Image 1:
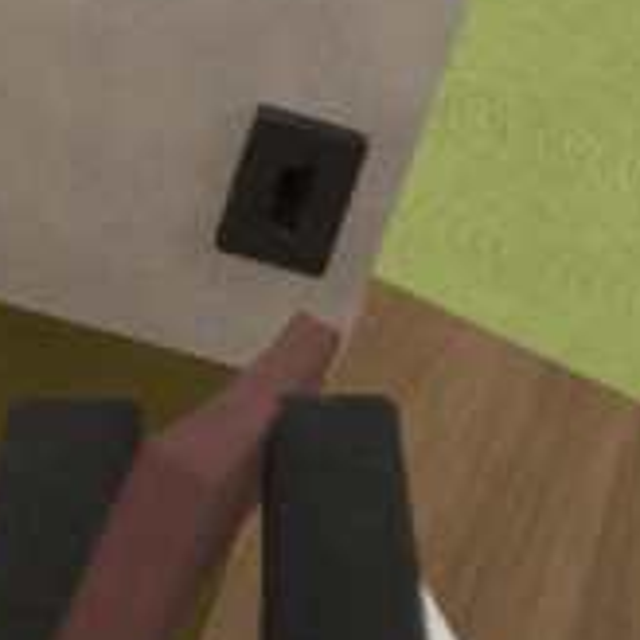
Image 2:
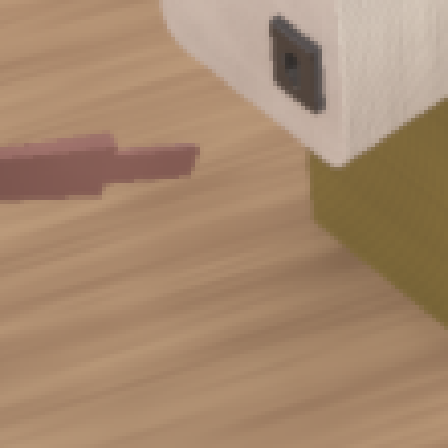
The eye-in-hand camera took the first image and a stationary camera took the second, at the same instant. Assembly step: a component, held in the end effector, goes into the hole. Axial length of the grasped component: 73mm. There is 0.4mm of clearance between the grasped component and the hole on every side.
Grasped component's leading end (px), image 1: (312, 363)
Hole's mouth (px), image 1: (291, 198)
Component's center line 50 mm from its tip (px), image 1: (215, 484)
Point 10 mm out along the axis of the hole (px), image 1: (291, 244)
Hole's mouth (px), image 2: (291, 68)
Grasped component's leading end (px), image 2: (192, 157)
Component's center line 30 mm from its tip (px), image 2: (40, 170)
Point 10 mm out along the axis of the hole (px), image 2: (249, 95)
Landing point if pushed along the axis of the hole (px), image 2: (301, 86)
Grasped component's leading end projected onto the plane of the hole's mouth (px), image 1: (307, 227)

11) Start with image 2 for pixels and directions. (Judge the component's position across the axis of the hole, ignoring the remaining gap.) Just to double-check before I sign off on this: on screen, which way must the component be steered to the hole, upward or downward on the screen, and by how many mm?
Upward, 3.7 mm

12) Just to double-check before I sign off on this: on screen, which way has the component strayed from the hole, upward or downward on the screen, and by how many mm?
Downward, 3.7 mm

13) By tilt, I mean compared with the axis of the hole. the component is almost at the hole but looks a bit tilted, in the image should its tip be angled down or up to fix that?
its tip should be angled up.

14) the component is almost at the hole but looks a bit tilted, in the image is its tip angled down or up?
its tip is angled down.

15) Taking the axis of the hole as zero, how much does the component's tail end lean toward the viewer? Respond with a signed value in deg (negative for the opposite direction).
8

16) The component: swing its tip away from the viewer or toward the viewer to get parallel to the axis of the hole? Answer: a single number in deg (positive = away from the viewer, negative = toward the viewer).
-8

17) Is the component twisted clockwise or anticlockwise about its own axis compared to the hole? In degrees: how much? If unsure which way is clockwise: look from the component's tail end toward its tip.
Clockwise, 5°

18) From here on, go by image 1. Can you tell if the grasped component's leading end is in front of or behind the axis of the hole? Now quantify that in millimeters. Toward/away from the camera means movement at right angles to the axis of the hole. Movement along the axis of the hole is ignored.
Behind, 3.4 mm

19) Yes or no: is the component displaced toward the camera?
No
